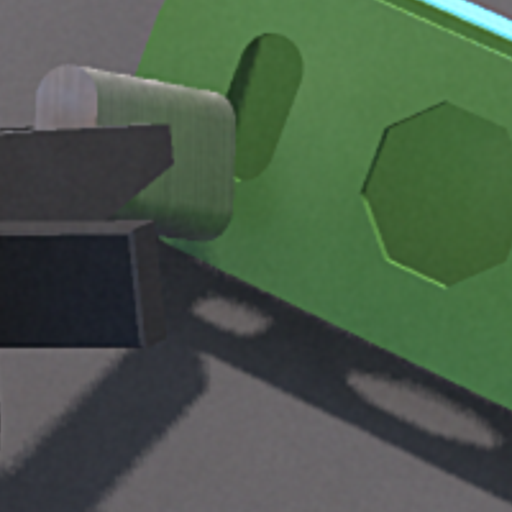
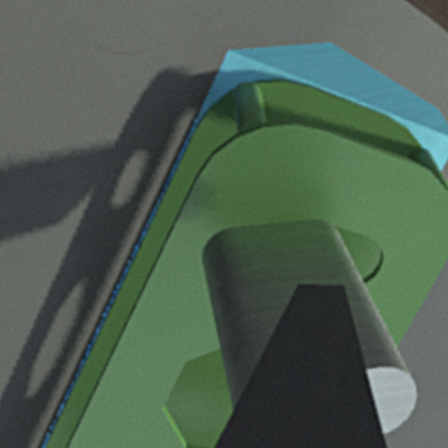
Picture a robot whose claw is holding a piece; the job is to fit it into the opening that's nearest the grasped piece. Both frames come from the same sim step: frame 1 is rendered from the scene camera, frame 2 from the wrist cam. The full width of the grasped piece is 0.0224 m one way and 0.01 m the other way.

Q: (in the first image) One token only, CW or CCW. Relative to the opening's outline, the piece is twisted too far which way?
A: CCW
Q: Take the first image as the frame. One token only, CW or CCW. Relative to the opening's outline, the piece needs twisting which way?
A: CW
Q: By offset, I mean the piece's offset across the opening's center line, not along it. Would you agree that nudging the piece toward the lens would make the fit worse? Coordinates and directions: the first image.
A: No
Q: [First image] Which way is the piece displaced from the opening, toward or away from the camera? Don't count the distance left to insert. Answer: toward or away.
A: away
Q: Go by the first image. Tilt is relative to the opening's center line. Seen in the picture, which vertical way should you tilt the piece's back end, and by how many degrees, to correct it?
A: Down, 5°
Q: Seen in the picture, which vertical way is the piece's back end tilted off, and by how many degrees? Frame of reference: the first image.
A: Up, 5°
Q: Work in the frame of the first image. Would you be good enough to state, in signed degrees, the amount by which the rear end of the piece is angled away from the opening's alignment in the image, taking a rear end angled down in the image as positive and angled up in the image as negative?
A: -5°
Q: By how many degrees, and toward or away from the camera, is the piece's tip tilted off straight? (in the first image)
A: 3 degrees, toward the camera.
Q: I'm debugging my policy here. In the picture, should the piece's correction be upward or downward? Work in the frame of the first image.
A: Upward
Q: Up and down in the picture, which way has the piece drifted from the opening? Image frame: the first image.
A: Down
